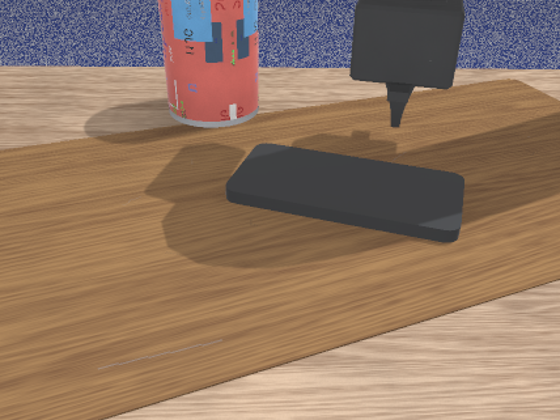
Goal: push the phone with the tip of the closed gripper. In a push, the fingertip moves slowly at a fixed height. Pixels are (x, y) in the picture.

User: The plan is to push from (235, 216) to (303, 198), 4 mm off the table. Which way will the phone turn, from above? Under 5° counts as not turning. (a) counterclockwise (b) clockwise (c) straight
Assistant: b
